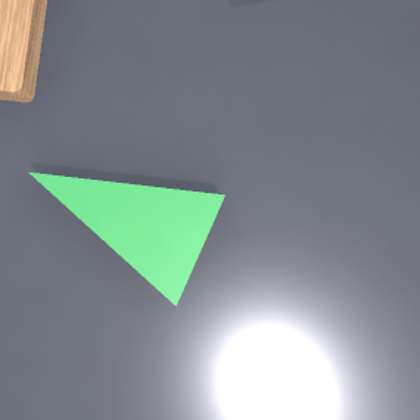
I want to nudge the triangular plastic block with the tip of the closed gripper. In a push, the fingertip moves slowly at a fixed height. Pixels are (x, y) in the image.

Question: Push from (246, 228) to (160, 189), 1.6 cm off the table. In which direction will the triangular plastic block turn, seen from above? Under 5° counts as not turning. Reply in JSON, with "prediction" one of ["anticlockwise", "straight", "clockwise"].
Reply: {"prediction": "anticlockwise"}
